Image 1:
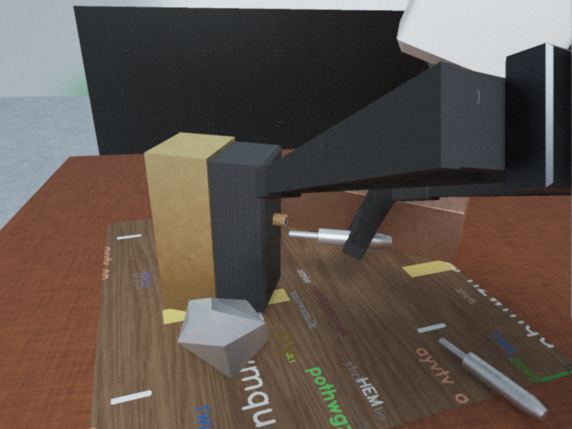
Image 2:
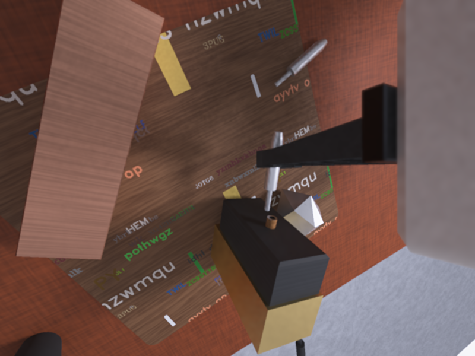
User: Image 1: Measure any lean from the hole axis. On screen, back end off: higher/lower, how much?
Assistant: Higher, 2°

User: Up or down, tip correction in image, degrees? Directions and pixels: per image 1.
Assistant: Up 2°

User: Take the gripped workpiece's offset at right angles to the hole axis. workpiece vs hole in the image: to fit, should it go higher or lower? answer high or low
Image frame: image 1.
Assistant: high

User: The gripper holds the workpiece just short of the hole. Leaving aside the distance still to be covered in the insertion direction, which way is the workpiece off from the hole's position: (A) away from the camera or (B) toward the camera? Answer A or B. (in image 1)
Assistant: A

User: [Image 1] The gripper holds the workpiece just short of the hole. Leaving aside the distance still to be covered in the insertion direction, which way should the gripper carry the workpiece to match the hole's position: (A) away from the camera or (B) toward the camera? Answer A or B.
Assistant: B

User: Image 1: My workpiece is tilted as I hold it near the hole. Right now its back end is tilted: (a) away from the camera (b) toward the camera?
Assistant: a
